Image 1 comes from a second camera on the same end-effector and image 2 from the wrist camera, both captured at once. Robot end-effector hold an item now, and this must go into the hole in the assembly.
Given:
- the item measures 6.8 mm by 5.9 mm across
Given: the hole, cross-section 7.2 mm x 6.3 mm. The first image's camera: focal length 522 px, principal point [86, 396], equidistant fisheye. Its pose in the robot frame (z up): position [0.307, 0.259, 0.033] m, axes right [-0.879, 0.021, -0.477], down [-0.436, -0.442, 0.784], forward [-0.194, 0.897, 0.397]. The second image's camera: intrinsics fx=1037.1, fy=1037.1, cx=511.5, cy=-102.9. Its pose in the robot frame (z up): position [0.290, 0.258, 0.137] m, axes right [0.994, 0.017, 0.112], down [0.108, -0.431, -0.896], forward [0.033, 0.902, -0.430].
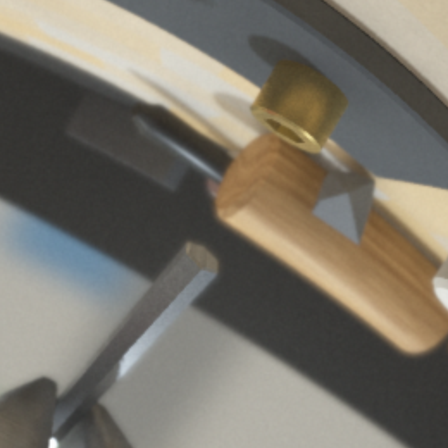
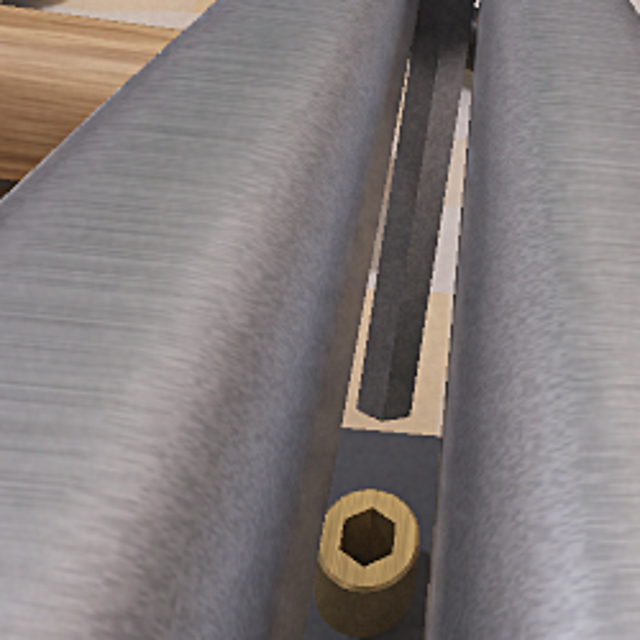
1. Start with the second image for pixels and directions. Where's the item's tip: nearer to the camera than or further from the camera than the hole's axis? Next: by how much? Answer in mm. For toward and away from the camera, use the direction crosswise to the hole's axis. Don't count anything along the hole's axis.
0.6 mm nearer

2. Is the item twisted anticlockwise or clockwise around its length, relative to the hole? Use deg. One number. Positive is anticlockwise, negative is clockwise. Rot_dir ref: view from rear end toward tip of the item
0

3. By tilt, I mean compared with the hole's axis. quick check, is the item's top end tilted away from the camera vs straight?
yes

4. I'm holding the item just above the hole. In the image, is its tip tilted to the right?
No

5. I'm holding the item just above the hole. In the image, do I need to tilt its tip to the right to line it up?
Yes

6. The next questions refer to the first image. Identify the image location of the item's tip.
[203, 256]

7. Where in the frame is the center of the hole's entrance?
[284, 131]

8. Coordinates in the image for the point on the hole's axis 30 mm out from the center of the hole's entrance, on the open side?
[183, 294]

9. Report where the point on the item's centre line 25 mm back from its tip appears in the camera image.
[119, 351]

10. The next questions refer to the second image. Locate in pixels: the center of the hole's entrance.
[368, 536]

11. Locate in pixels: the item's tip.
[384, 407]

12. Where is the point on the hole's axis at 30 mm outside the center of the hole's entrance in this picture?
[382, 358]

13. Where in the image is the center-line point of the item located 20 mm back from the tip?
[412, 227]

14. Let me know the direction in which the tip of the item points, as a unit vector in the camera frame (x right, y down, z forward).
[-0.16, 0.99, 0.03]

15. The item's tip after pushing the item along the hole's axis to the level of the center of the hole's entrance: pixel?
[372, 541]

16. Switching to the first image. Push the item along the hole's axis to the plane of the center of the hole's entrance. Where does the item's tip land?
[282, 128]
